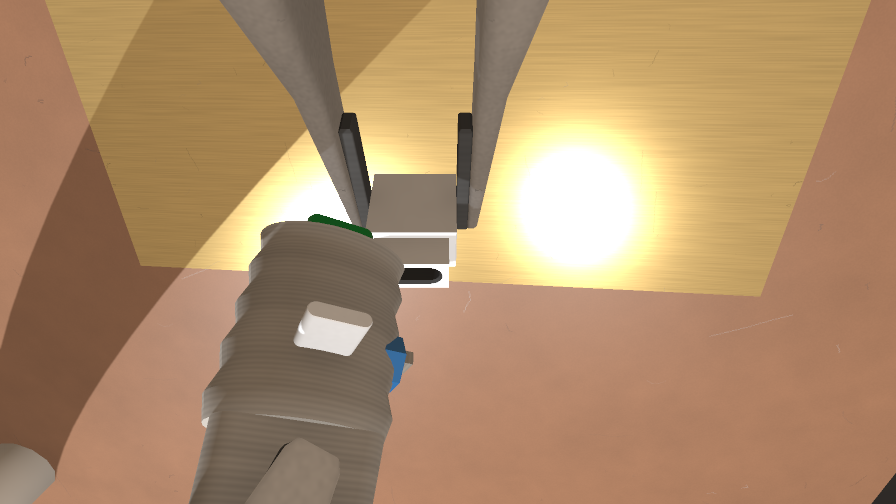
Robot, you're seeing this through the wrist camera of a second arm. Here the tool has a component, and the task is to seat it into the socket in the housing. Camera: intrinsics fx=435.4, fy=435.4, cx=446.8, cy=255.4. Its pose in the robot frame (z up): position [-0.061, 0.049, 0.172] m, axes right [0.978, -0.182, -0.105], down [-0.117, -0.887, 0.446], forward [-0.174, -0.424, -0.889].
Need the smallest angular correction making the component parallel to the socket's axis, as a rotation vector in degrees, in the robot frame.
[0, 0, 0]
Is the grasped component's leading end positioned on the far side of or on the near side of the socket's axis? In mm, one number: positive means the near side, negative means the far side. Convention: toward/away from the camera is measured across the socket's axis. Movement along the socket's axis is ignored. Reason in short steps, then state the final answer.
Leading end at [341, 226], socket at [410, 276]
Gap along the axis ≈ 5.9 mm
Pushed straight in, it lands at [347, 199]
Its miss has a component of 67.2 px to the near side
Scale that way ≈ 3.68 px/mm
Offset = 67.2 / 3.68 = 18.3 mm
Final answer: 18.3
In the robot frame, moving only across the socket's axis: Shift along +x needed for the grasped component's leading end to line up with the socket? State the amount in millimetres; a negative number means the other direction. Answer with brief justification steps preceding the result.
Move right ≈ 12.5 mm, along [0.92, -0.35, -0.18]
Move to the far side ≈ 18.3 mm, along [-0.39, -0.84, -0.38]
x: 12.5 × 0.92 + 18.3 × -0.39 = 4.4 mm
Final answer: 4.4
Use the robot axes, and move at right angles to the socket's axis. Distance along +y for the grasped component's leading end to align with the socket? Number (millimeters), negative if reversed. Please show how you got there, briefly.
Move right ≈ 12.5 mm, along [0.92, -0.35, -0.18]
Move to the far side ≈ 18.3 mm, along [-0.39, -0.84, -0.38]
y: 12.5 × -0.35 + 18.3 × -0.84 = -19.7 mm
Final answer: -19.7
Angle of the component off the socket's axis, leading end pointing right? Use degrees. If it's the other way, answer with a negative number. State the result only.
0
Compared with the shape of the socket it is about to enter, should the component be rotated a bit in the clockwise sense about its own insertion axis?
No
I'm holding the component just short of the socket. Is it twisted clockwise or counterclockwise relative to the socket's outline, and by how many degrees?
Clockwise, 26 degrees.
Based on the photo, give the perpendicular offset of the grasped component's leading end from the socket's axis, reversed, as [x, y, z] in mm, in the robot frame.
[4.3, -19.7, -9.3]
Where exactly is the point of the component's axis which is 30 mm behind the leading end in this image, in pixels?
[298, 434]
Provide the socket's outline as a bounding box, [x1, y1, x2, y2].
[382, 269, 439, 282]
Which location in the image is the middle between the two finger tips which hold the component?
[293, 469]
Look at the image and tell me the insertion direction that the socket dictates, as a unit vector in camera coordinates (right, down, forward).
[0.00, -0.78, 0.63]
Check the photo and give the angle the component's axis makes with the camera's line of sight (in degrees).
49 deg
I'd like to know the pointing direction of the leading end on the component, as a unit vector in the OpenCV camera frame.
[0.00, -0.78, 0.63]
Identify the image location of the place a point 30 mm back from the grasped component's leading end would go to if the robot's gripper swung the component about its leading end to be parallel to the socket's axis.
[298, 434]
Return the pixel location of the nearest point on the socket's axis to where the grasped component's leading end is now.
[409, 301]
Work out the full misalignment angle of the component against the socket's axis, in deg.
0 deg
